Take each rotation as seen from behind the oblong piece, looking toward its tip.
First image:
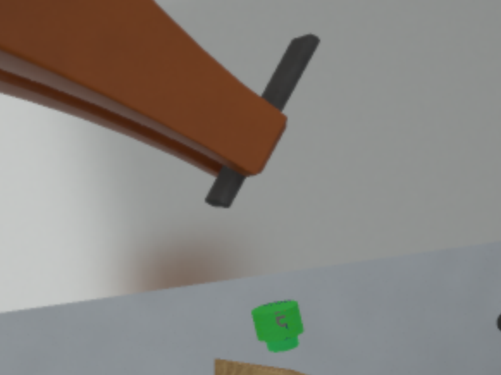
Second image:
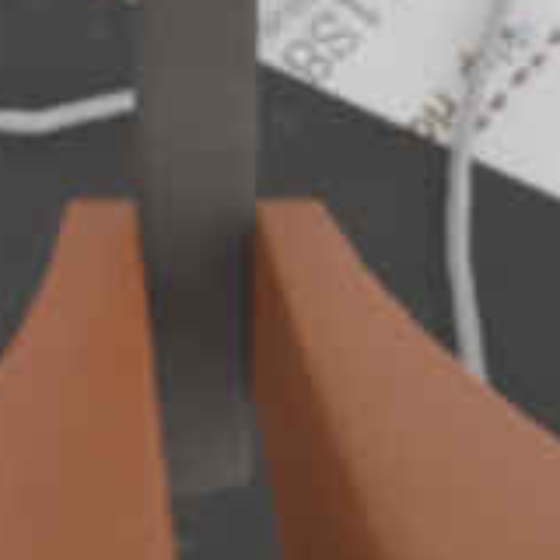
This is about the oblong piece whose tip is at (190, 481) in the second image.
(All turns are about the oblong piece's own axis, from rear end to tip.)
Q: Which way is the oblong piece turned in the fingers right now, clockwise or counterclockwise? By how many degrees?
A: 8° counterclockwise
